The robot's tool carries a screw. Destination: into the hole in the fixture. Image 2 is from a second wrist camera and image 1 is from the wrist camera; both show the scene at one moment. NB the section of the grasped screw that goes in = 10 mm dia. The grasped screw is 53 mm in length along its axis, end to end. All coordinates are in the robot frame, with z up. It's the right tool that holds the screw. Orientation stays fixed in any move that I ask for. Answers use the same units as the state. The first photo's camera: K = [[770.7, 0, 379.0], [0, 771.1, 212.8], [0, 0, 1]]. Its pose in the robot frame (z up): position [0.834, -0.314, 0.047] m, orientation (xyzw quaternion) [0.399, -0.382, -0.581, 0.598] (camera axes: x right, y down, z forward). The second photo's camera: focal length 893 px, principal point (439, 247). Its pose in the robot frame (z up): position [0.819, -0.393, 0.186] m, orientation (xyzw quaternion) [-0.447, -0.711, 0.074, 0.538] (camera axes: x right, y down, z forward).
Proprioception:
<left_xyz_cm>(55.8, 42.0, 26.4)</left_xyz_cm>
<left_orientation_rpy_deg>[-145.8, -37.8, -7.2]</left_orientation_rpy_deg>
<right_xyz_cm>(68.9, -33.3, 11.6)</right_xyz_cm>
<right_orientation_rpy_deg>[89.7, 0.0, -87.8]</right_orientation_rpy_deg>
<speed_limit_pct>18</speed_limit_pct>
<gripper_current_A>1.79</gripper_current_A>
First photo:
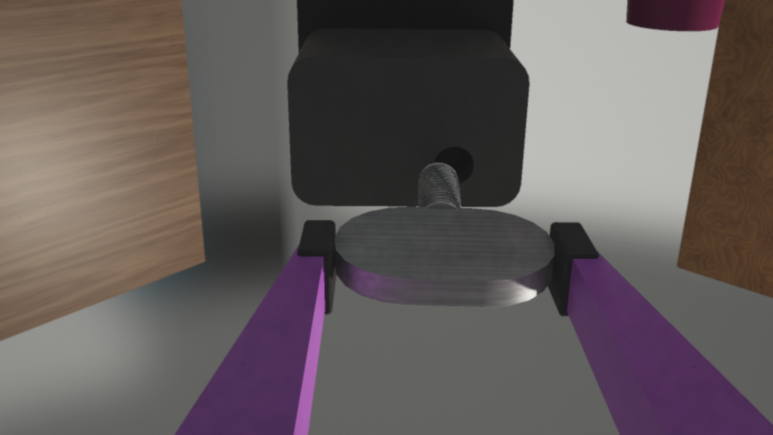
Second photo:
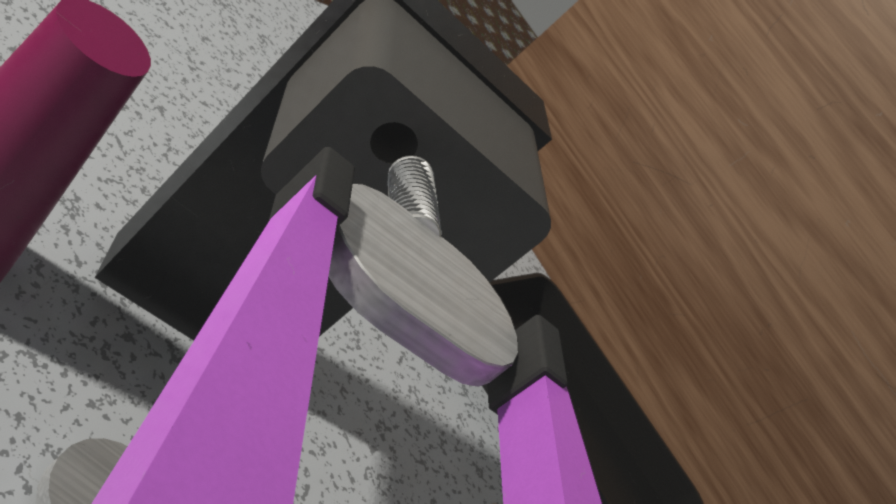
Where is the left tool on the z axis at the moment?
26.4
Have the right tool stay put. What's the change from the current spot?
(0.0, 0.0, 0.0)
